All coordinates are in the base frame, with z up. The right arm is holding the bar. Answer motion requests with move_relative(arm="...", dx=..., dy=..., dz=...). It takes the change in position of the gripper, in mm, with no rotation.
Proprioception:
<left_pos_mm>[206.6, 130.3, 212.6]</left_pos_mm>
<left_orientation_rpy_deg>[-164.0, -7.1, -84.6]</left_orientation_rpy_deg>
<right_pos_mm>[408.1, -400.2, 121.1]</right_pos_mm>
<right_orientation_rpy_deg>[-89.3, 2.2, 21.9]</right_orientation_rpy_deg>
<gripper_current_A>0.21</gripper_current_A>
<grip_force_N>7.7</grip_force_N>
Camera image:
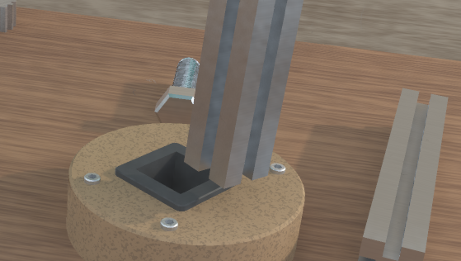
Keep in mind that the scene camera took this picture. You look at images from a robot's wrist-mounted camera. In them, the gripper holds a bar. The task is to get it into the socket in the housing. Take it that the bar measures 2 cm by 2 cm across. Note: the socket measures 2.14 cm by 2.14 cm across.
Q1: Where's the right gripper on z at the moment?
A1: 121.1

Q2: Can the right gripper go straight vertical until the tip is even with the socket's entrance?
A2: move_relative(arm="right", dx=0.0, dy=0.0, dz=-10.5)

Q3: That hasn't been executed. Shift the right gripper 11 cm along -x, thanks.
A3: move_relative(arm="right", dx=-110.0, dy=0.0, dz=0.0)
